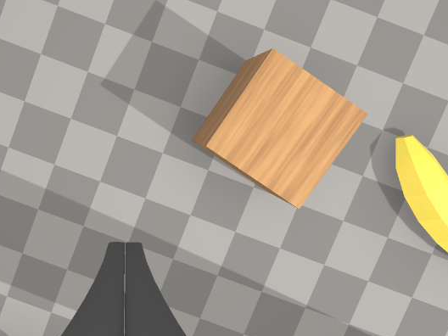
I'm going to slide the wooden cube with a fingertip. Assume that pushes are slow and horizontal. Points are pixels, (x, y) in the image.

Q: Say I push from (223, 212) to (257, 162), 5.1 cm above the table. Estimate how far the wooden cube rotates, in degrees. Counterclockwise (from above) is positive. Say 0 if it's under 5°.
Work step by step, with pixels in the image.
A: In the image, it goes mostly up.
The center of mass is at (270, 128). Projected to the push's height, it's at (281, 129).
The push's line passes through the center of mass.
Pushing up, through the center of mass, slides it with almost no turn.
Answer: 0
